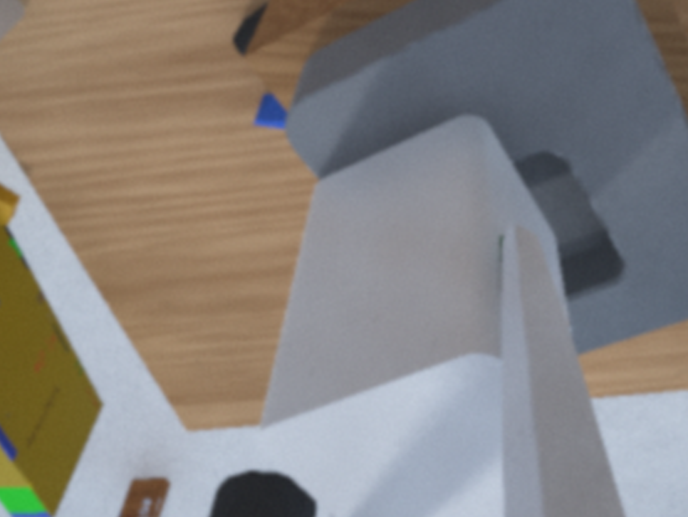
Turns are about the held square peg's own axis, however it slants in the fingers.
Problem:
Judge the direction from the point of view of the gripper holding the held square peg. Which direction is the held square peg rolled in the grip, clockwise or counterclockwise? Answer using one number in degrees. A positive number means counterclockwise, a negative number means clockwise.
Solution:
-32
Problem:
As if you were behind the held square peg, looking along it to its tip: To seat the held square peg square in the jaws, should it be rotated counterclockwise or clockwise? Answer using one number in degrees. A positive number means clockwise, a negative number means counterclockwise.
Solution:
-32
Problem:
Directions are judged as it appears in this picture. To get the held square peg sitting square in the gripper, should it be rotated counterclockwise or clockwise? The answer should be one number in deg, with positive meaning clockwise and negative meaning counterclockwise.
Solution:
-32
